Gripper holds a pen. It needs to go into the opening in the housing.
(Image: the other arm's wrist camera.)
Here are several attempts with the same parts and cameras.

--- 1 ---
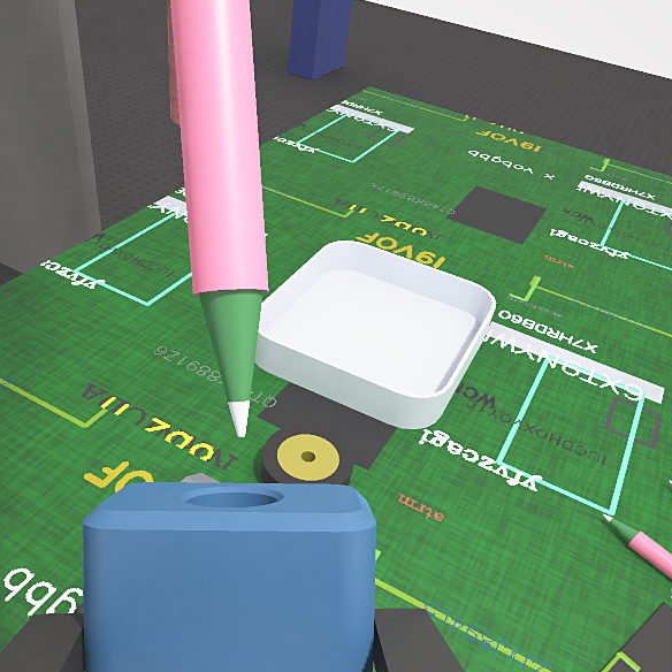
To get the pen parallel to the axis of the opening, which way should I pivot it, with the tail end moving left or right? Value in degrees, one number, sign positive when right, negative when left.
4.4
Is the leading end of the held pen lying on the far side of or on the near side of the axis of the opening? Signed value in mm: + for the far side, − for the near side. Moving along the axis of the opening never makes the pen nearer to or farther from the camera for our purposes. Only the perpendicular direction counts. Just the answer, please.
4.2

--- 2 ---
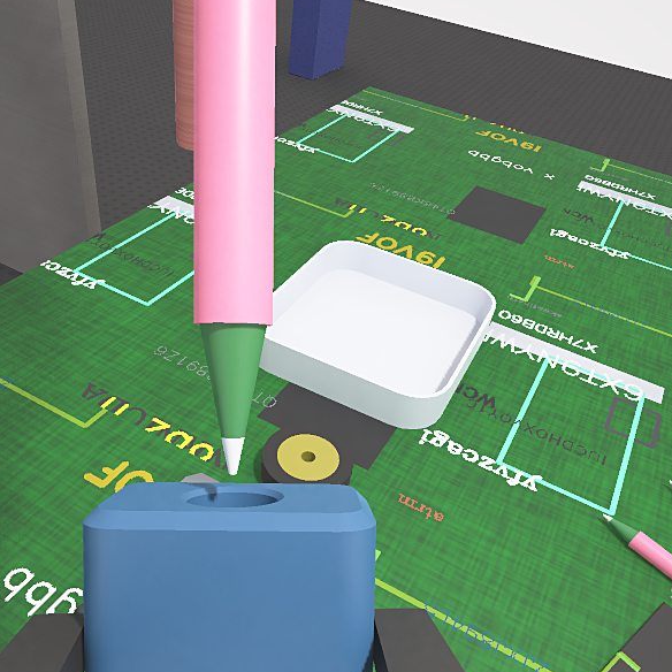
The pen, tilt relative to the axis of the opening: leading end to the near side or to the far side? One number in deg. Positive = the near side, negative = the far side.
0.0
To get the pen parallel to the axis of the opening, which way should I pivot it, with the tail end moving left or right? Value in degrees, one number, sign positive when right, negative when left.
0.0
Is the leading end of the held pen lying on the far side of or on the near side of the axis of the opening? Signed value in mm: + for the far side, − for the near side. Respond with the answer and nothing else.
0.0

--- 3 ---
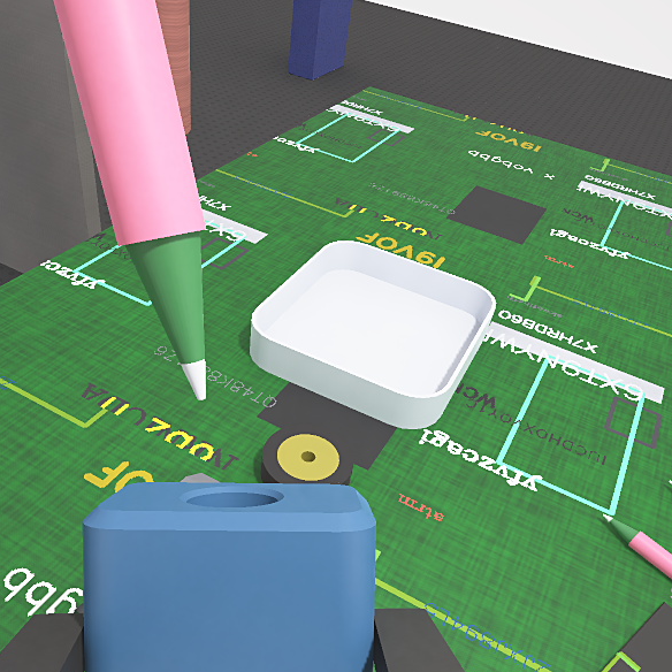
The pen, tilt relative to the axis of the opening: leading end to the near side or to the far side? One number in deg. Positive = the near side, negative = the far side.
-10.8
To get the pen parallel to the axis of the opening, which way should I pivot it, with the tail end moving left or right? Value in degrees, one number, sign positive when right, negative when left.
12.9
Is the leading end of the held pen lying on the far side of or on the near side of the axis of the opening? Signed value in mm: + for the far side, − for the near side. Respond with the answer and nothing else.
-4.3

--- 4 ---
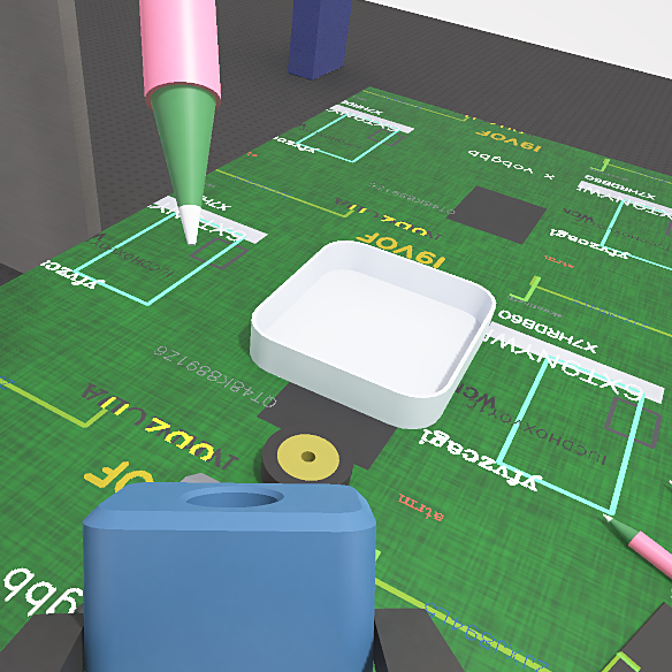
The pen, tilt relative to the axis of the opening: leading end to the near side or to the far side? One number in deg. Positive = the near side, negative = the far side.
6.4
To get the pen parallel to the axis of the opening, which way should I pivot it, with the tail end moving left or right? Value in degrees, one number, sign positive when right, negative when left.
3.4
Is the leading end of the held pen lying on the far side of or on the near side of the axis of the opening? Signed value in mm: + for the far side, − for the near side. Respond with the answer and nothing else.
5.2

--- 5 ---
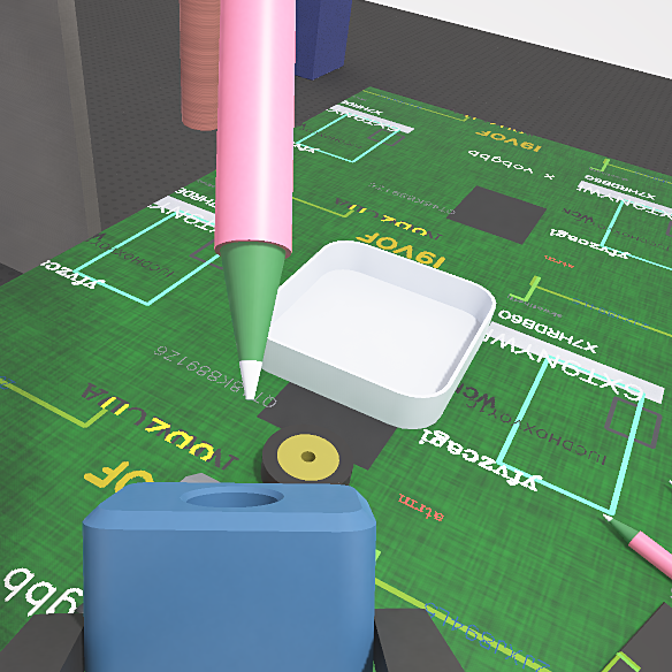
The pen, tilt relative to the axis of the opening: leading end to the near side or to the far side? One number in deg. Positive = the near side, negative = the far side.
8.0
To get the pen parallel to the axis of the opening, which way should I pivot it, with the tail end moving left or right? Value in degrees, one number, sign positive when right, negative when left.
-0.9
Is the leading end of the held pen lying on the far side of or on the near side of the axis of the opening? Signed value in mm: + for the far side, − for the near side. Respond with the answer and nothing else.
-0.5

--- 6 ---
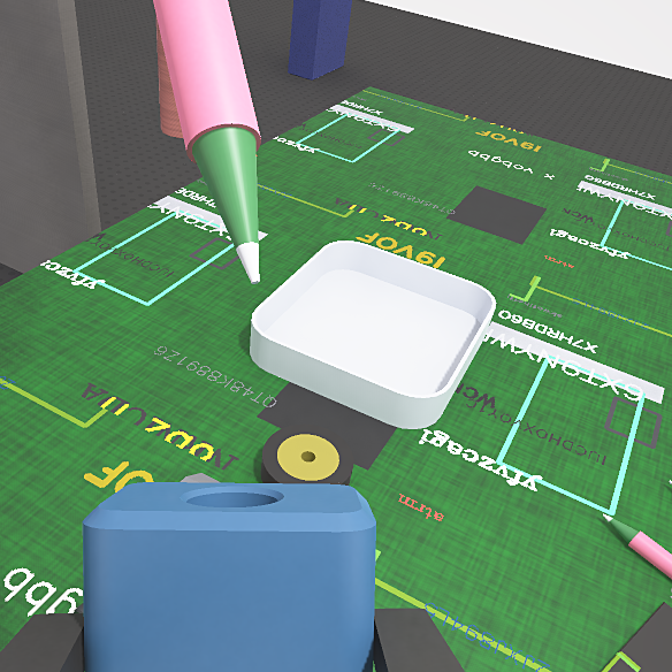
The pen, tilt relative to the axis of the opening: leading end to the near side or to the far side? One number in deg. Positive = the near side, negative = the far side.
14.9
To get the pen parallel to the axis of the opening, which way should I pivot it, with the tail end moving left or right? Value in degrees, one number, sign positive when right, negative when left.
12.5
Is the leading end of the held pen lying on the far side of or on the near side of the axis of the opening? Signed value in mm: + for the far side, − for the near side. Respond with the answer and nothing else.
0.4

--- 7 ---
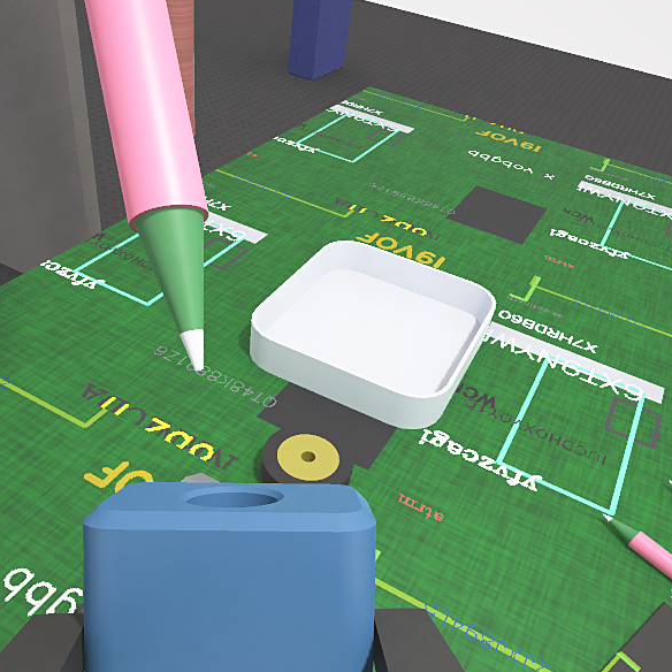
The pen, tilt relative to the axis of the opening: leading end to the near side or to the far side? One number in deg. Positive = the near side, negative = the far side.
8.6
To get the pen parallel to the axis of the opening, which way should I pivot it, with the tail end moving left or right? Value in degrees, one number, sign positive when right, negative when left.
11.3
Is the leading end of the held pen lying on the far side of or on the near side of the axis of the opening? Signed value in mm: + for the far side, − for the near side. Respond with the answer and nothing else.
-2.1

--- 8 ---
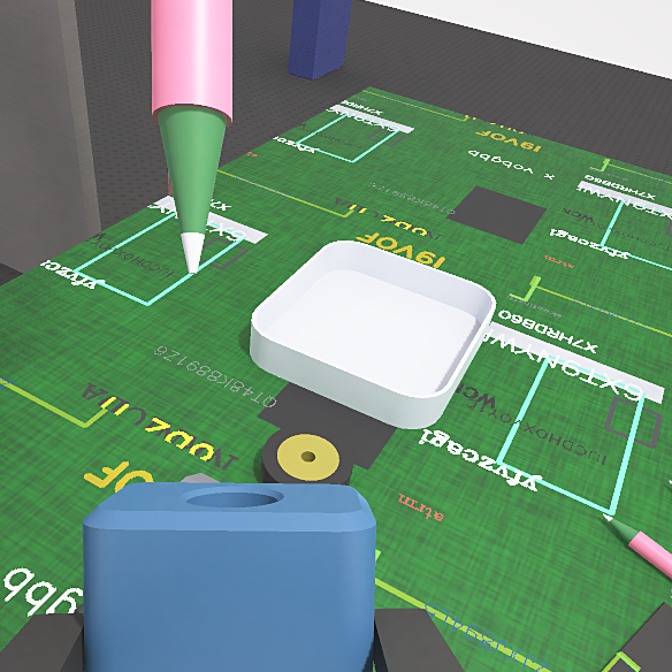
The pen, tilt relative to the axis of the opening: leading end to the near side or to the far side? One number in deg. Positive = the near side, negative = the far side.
1.3
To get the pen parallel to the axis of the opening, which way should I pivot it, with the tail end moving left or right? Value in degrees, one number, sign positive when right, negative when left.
0.1
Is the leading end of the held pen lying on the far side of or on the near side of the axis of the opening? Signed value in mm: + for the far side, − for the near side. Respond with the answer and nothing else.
1.9
